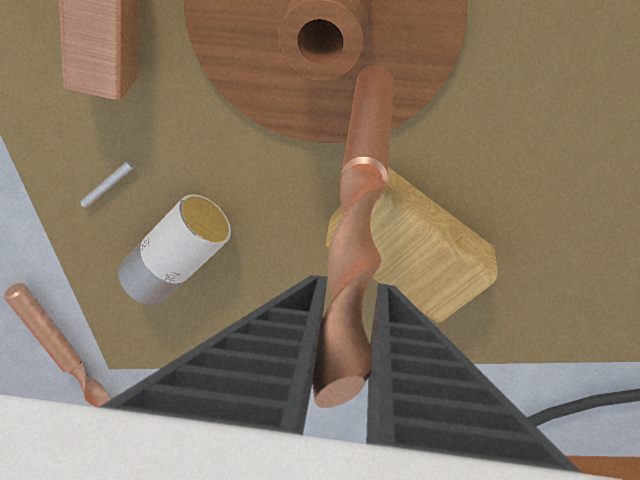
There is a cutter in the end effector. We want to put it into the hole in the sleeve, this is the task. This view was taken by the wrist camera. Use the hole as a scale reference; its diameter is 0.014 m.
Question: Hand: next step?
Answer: Move the cutter 19 mm to the left and 9 mm nearer to the camera. Then guide it straight in.
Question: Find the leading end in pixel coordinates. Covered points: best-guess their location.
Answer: (375, 81)
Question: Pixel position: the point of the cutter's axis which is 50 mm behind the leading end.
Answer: (365, 167)
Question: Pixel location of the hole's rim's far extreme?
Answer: (316, 63)
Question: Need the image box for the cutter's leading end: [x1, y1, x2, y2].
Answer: [360, 67, 390, 94]
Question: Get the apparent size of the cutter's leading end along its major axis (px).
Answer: 30 px
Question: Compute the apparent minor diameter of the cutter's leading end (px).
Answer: 27 px
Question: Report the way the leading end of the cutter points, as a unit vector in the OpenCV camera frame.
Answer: [0.11, -0.61, 0.78]
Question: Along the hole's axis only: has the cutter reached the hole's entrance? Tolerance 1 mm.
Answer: Yes
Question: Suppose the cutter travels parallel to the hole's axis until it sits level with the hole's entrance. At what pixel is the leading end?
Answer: (375, 80)
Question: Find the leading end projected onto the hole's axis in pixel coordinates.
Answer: (320, 42)
